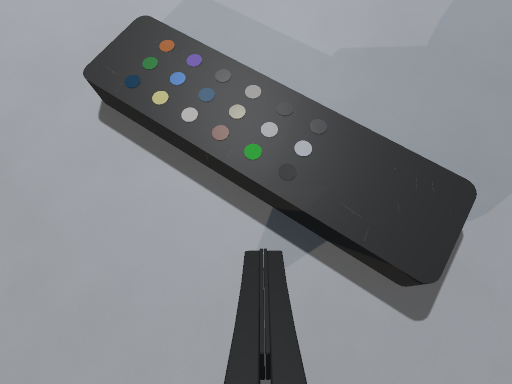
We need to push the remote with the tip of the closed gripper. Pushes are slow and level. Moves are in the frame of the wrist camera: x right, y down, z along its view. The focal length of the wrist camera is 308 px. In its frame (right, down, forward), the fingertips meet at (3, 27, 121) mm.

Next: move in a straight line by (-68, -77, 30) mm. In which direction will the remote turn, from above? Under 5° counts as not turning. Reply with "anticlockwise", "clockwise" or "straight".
clockwise
